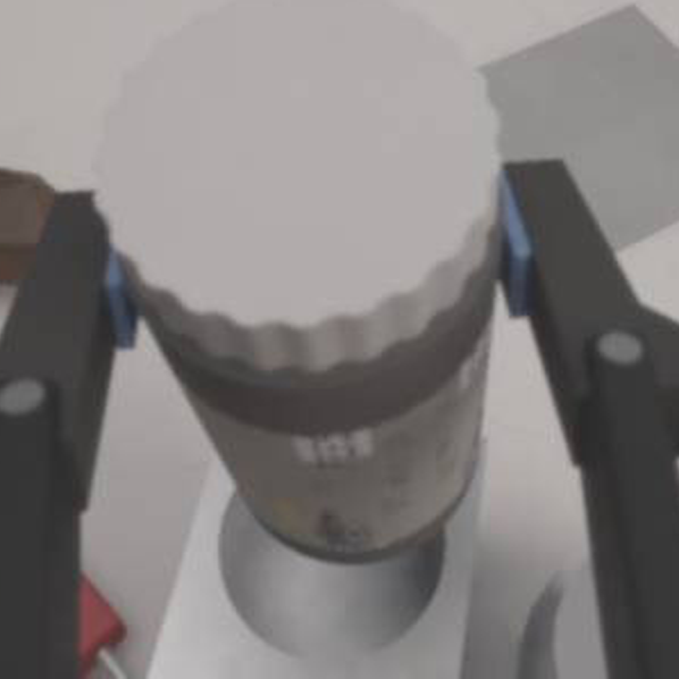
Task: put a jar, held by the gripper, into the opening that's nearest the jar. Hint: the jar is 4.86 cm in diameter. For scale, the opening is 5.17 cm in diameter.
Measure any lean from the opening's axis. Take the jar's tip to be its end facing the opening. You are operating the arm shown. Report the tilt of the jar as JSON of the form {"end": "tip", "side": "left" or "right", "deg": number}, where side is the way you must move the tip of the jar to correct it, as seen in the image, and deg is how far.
{"end": "tip", "side": "left", "deg": 5}

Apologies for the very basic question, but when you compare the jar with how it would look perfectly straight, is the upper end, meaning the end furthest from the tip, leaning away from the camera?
No

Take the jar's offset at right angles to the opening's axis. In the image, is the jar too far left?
No

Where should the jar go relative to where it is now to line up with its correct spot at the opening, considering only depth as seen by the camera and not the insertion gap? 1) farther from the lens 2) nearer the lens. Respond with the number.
2

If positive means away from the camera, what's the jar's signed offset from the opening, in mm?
+4.6 mm

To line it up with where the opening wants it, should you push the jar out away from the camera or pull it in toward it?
Pull in
